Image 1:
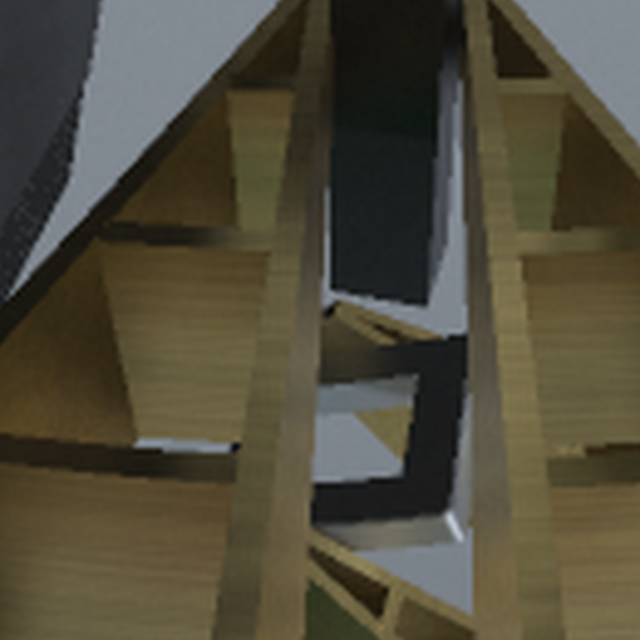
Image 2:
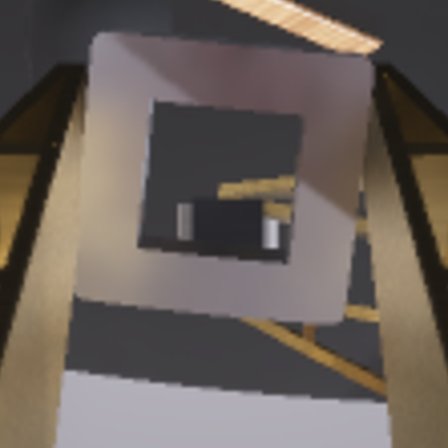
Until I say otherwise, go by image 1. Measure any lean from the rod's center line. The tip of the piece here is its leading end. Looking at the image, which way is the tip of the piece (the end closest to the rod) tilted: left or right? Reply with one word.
left
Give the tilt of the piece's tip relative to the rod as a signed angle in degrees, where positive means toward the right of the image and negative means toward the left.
-20°
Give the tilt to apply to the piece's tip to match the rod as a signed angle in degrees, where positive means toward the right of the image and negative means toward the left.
+20°
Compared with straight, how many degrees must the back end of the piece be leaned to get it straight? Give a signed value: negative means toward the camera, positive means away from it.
+4°
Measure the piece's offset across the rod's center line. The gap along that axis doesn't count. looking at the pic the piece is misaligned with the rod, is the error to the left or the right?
to the left
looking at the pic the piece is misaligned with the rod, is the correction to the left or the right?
to the right
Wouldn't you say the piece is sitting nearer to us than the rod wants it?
No
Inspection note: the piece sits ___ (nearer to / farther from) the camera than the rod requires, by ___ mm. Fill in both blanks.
Farther from, 2 mm
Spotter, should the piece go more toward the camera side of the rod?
Yes
